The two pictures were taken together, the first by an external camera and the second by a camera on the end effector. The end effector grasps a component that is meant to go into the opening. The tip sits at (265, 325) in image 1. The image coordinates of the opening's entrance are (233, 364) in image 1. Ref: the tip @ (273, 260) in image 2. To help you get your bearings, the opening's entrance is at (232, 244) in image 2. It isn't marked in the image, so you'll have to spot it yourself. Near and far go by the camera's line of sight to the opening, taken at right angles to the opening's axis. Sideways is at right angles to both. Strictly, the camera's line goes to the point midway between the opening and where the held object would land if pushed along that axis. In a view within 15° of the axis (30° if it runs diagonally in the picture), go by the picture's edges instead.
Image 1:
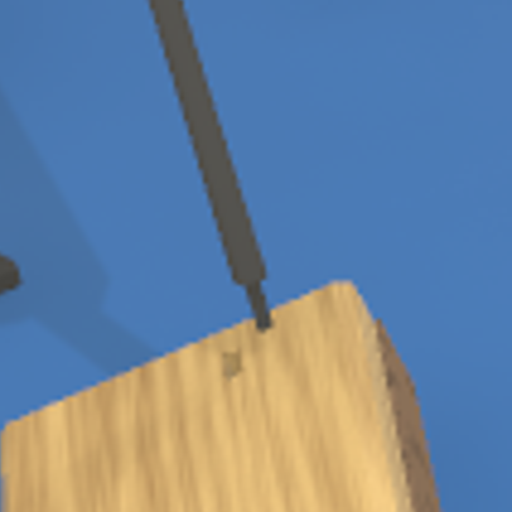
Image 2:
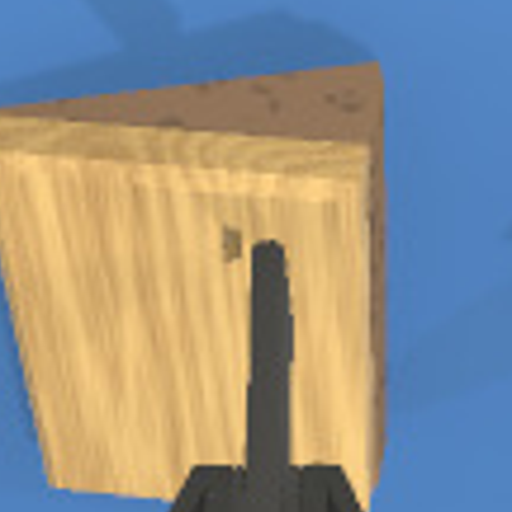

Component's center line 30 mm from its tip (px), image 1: (168, 9)
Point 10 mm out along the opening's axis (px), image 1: (184, 279)
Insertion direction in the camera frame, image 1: [0.33, 0.69, 0.64]
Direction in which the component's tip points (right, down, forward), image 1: [0.22, 0.89, 0.40]
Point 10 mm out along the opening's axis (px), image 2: (213, 319)
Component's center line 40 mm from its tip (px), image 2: (267, 504)
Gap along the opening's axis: 2 mm
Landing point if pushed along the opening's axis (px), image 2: (276, 245)
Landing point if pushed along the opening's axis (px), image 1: (275, 343)

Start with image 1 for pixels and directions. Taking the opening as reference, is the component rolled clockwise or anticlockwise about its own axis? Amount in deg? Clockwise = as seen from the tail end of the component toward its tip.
Unclear from this view: somewhere between 15.0 deg clockwise and 15.0 deg anticlockwise. A closer look or another angle would help.

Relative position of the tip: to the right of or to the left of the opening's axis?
Right

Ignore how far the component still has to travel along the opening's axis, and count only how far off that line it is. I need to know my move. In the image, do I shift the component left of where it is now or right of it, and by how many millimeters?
Left of it, 4 mm

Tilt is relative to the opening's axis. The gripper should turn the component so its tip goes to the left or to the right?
So the tip goes to the right.

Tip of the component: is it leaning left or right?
Left.

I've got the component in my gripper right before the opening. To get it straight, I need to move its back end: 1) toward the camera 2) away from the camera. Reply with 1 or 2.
1

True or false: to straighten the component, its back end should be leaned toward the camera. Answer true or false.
true
